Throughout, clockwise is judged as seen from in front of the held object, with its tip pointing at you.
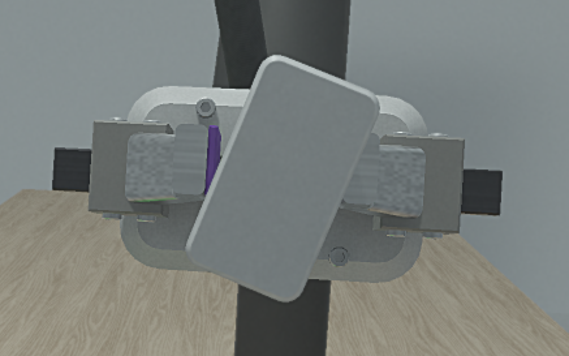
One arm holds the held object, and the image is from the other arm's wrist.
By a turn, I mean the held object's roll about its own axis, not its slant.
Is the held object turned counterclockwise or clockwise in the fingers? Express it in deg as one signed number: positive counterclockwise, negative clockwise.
-19
